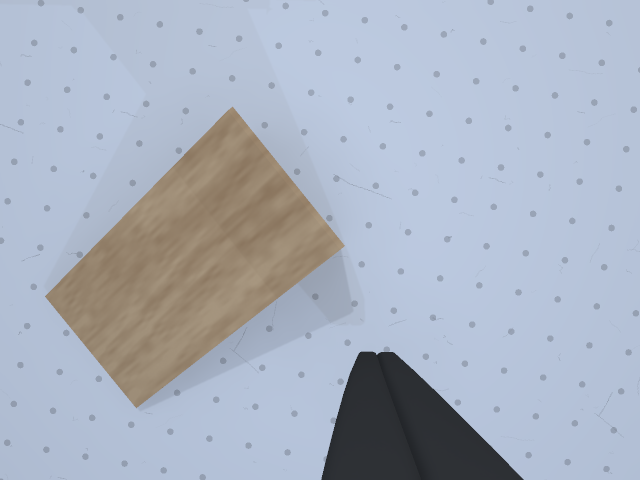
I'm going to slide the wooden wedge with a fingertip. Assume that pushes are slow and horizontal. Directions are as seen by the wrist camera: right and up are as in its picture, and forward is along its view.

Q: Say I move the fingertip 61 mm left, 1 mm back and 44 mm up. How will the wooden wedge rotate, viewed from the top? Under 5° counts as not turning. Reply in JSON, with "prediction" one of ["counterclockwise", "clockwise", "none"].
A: {"prediction": "none"}
